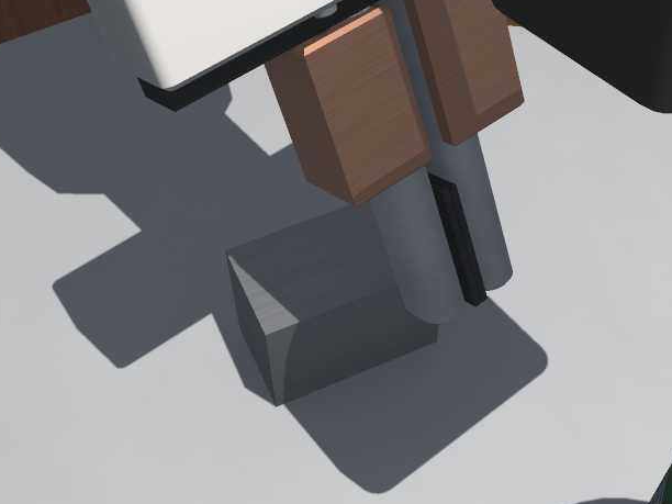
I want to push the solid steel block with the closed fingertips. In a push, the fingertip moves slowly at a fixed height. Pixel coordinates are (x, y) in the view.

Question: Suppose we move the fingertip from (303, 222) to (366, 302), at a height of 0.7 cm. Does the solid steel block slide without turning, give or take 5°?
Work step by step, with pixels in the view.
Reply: In the view, it goes mostly down.
The center of mass is at (336, 298). Projected to the push's height, it's at (337, 323).
The push's line passes right of the center of mass.
Pushing down, right of the center of mass, turns it clockwise.
Answer: No
